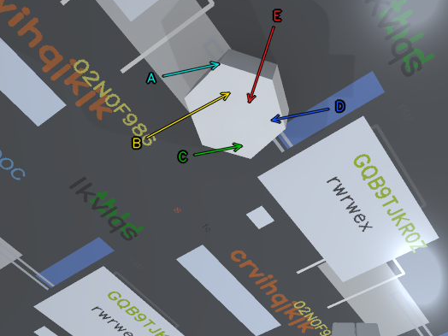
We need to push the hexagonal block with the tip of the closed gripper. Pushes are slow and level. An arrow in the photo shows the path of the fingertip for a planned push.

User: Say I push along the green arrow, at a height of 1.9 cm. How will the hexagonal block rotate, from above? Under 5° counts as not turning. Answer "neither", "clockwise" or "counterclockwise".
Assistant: counterclockwise

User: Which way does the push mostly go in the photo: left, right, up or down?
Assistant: right

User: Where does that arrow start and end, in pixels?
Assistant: From (194, 154) to (241, 145)
